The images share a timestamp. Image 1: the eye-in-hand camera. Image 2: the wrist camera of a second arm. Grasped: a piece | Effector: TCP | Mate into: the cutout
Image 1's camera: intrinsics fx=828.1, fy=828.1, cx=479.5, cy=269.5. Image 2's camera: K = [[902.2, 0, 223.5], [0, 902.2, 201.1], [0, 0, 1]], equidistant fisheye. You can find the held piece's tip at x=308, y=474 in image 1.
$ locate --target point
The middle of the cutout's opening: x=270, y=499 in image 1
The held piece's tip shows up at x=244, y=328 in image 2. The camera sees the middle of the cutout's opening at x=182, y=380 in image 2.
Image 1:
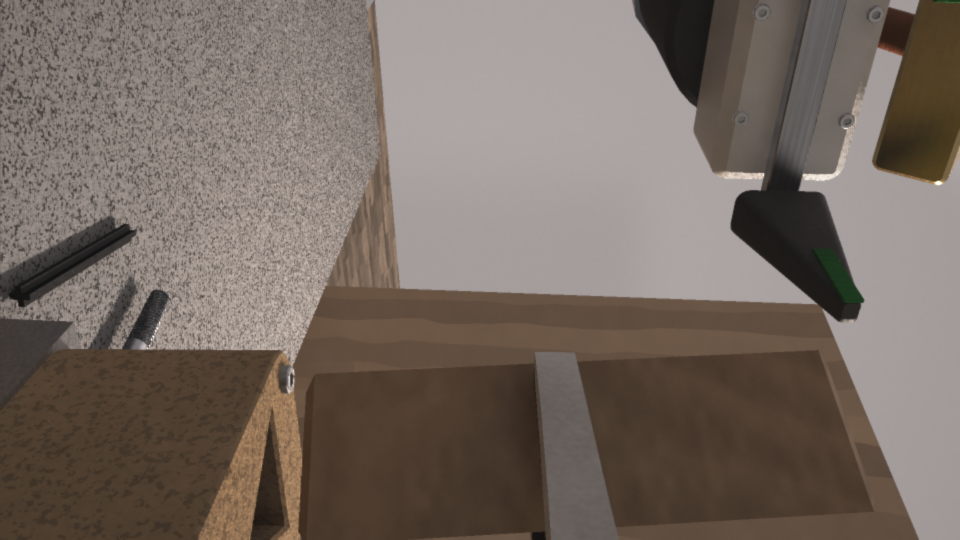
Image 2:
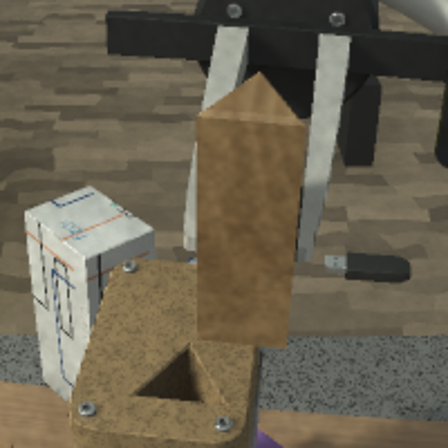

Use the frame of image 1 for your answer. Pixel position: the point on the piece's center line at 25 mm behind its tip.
x=501, y=463
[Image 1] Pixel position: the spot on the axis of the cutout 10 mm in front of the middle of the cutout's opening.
x=337, y=500
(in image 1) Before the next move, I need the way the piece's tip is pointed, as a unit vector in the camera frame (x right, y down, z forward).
[-1.00, 0.04, -0.06]
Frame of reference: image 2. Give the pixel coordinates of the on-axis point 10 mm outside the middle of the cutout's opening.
x=182, y=352
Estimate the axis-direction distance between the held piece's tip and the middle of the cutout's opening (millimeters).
9 mm
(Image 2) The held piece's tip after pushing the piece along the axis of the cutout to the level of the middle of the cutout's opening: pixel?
x=243, y=354
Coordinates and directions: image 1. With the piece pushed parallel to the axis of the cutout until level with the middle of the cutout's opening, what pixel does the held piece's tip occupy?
x=235, y=473
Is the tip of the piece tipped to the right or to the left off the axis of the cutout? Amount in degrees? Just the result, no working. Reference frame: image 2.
0°
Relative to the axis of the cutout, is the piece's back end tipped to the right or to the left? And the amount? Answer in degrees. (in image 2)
0°
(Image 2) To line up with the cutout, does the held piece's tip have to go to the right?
no
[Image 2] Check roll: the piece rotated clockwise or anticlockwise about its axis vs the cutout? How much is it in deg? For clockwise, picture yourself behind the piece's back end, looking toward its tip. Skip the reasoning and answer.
clockwise, 1°
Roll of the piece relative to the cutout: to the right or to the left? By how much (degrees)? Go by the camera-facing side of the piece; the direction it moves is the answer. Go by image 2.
left, 1°
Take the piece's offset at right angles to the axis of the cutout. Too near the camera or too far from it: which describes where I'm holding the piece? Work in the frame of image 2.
Too far from it.
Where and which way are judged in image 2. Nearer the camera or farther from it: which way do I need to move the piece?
Nearer the camera.
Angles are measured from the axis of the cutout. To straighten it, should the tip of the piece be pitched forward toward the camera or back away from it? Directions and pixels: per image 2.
The tip should be pitched forward toward the camera.
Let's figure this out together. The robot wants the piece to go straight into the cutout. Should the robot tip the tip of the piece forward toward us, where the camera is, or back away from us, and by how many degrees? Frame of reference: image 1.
Back away from us, 4 degrees.
